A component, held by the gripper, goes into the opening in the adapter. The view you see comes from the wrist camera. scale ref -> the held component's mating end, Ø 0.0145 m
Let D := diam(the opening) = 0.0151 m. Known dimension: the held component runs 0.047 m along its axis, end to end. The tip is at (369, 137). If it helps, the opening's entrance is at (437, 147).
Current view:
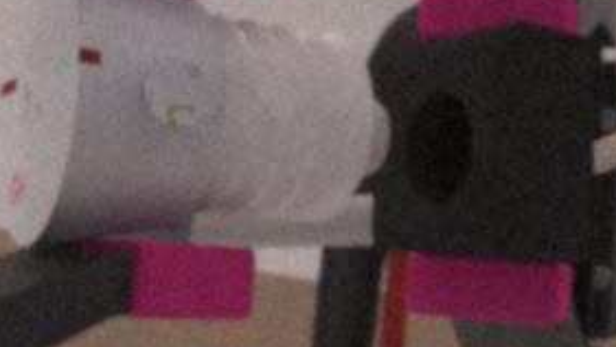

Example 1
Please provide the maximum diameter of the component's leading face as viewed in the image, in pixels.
73

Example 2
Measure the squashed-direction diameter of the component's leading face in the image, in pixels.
39

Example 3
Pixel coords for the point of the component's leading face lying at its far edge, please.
(350, 135)

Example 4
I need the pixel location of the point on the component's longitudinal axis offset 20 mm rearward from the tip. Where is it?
(239, 121)

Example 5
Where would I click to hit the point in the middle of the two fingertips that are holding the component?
(208, 117)

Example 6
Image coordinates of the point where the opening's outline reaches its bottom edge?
(430, 203)

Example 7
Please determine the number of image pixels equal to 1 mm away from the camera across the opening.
4.4

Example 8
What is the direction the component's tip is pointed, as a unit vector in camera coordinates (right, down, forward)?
[0.96, 0.06, 0.28]

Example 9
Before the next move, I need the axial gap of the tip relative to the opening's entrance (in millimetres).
6.5

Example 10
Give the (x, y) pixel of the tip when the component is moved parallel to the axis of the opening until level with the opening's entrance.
(407, 142)

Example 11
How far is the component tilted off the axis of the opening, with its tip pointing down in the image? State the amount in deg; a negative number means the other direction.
0

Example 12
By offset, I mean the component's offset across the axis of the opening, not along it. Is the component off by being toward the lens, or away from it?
Away from the lens, 7.2 mm.

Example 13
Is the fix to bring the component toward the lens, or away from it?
Toward the lens, 7.2 mm.

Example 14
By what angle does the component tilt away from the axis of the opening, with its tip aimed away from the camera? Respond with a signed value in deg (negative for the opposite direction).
0

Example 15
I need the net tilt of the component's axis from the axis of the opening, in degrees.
0
